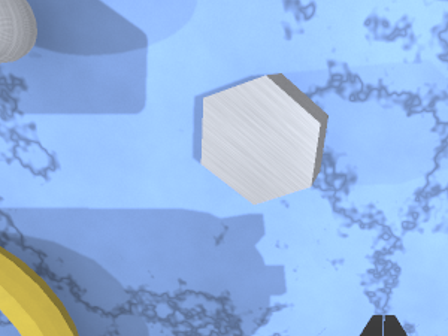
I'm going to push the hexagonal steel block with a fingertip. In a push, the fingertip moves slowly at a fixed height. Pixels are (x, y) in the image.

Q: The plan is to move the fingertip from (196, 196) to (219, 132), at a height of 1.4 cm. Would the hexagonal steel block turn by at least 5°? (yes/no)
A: yes
